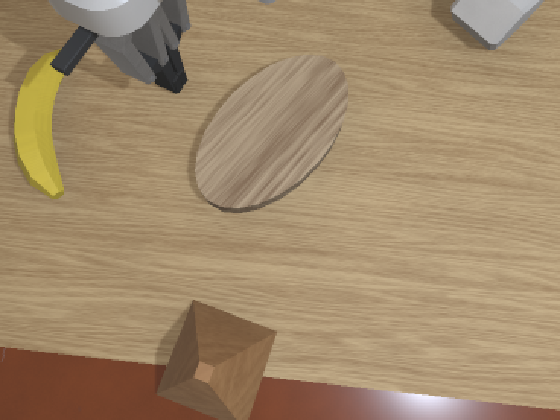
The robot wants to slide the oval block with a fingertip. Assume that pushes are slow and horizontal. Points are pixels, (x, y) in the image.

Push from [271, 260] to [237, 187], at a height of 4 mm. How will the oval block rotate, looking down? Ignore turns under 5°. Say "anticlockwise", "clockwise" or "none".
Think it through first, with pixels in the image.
In the image, it goes mostly up.
The center of mass is at [274, 130].
The push's line passes left of the center of mass.
Pushing up, left of the center of mass, turns it clockwise.
Answer: clockwise
